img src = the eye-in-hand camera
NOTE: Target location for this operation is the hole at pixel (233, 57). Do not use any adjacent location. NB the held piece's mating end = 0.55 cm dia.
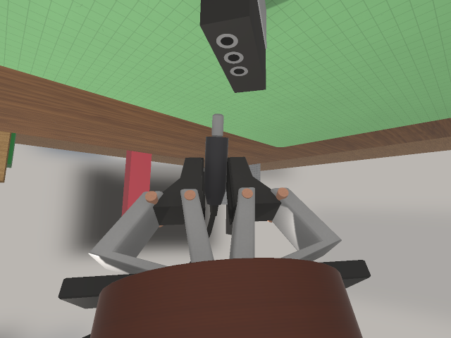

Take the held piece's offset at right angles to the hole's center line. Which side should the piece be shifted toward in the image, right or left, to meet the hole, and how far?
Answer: Right, 7.0 mm
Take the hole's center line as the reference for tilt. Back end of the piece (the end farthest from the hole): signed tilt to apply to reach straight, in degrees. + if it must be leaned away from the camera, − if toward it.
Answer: -13°
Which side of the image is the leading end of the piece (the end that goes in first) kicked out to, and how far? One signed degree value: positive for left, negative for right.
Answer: -2°
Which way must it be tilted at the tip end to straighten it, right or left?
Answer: left
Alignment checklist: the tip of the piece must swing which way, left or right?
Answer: left
